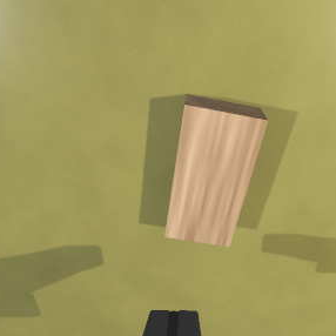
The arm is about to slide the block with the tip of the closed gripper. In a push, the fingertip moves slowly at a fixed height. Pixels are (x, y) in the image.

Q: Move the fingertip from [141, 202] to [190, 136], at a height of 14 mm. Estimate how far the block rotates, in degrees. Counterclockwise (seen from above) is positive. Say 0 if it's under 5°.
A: -13
